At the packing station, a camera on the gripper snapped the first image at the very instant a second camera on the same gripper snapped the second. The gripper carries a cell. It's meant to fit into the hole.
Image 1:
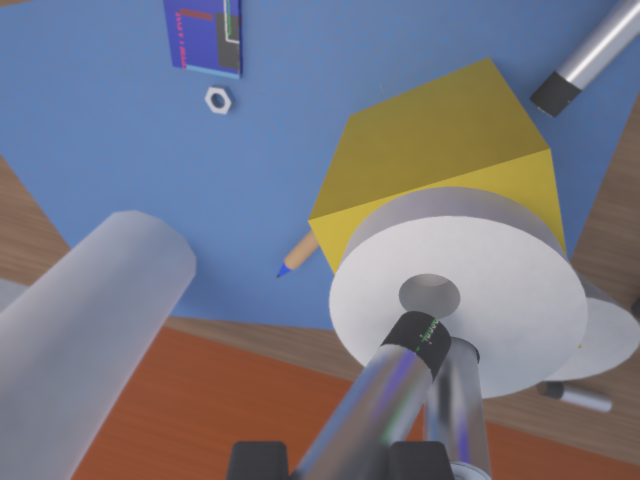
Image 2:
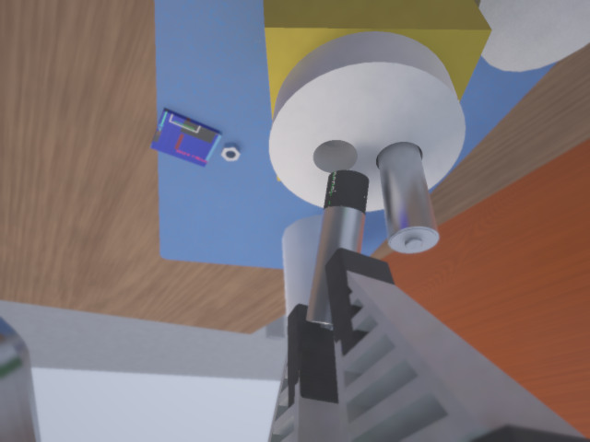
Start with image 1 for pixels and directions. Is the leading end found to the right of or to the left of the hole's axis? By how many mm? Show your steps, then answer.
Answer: Leading end at (423, 332), hole at (428, 297)
Gap along the axis ≈ 7.9 mm
Pushed straight in, it lands at (424, 312)
Its miss has a component of 3.7 px to the left
Scale that way ≈ 3.82 px/mm
Offset = 3.7 / 3.82 = 1.0 mm
Final answer: 1.0 mm left
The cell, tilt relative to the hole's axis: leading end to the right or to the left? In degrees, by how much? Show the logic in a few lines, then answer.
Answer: Leading end at (423, 332)
30 mm back along its center line: (368, 426)
If it were straight, that would be at (420, 445)
The difference has a component of 53.1 px to the left
At about 5.23 px/mm, that's 53.1 / 5.23 = 10.2 mm
Its back end leans asin(10.2 / 30) = 20° that way, so its leading end points to the right
Final answer: 20 degrees right
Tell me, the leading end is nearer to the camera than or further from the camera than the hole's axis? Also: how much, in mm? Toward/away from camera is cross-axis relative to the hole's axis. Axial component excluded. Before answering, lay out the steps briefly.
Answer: Image 1: leading end at (423, 332), hole at (428, 297)
Image 2: leading end at (348, 178), hole at (335, 157)
Let g be the gap along the axis, d the offset away from image 1's camera, and s the offset to the right in image 1
s ≈ -1.0 mm
In image 1 it looks 9.2 mm out along the axis: 0.64 g + 0.77 d + 0.01 s = 9.2
In image 2 it looks 4.6 mm across the axis (right is positive): 0.92 d + 0.38 s = 4.6
Solving: g = 7.9 mm, d = 5.4 mm
Final answer: 5.4 mm further
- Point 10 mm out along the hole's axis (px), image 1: (428, 323)
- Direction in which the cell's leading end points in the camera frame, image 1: [0.58, -0.47, 0.67]
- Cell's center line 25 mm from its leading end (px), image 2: (339, 247)
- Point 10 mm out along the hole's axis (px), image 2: (335, 177)
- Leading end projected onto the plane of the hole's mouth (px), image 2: (347, 163)
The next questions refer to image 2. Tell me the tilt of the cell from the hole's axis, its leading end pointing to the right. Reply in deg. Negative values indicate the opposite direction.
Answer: 9
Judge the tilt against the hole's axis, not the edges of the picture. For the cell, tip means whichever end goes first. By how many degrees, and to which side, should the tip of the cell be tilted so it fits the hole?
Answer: 9° to the left
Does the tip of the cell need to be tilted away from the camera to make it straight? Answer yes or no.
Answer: yes
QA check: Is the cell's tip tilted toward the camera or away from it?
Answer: The tip is tilted 18° toward the camera.
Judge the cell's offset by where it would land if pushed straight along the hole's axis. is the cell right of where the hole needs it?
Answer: yes
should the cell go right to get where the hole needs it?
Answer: no
